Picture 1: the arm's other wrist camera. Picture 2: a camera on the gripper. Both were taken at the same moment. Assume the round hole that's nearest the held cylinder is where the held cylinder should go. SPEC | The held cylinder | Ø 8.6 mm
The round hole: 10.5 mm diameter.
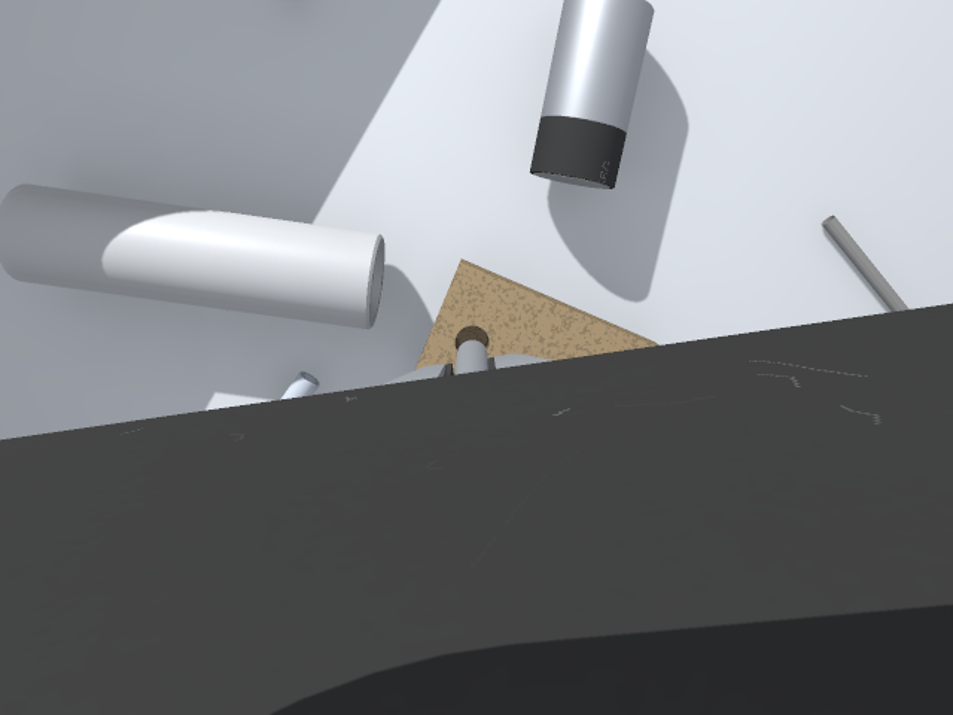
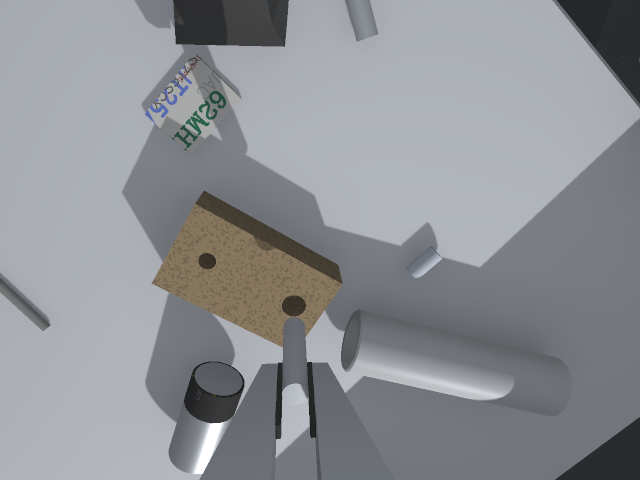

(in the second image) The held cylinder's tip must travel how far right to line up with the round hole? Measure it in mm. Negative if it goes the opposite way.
0.0
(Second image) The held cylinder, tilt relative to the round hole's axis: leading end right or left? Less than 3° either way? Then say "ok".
ok
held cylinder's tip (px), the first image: (472, 355)
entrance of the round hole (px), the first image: (472, 342)
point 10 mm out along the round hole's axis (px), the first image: (472, 348)
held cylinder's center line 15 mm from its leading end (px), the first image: (472, 366)
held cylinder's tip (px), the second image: (294, 326)
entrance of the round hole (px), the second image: (293, 305)
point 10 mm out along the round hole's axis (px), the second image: (294, 317)
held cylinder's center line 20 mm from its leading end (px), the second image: (294, 356)
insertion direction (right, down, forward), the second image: [-0.05, -0.38, 0.92]
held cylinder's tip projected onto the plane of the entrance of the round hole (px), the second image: (294, 304)
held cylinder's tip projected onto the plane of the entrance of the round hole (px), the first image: (472, 344)
